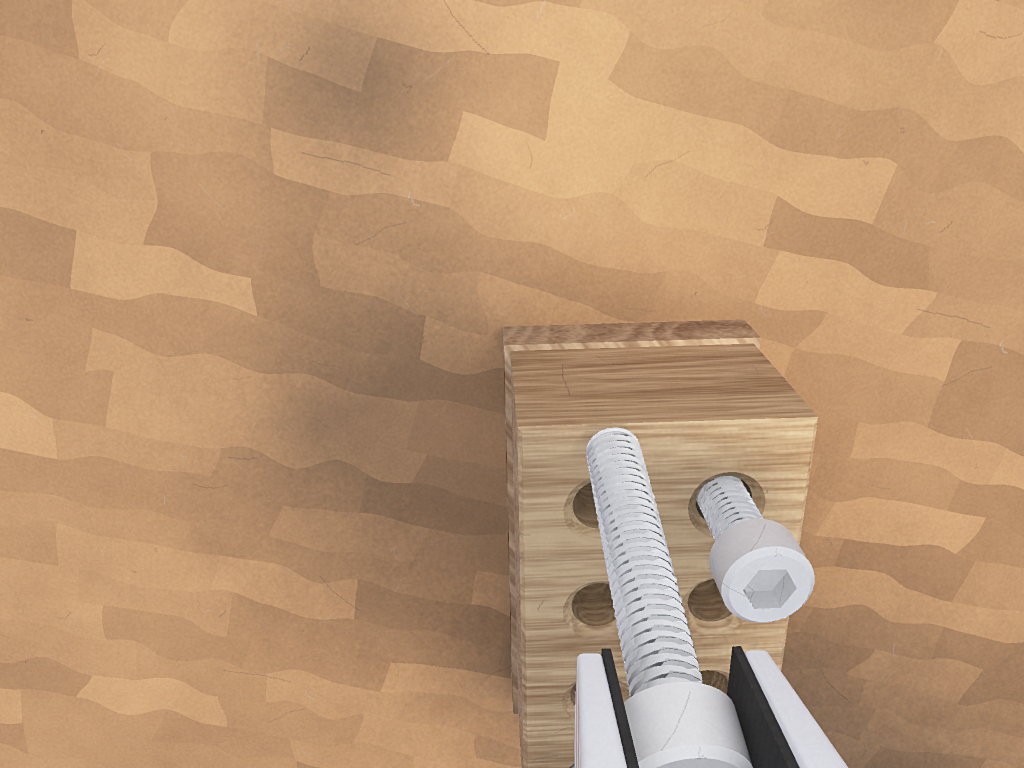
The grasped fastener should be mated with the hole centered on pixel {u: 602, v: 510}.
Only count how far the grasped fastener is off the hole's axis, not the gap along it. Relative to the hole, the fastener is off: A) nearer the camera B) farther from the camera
A
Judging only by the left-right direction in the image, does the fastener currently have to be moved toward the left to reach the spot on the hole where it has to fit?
Yes
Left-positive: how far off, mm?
-5.0 mm
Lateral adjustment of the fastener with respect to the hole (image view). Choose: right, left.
Left
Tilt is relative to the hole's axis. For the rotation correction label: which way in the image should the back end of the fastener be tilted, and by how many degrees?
Right, 3°
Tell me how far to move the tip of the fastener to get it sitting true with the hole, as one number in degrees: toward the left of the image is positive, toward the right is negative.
3°
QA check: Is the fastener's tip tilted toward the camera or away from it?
The tip is tilted 10° toward the camera.
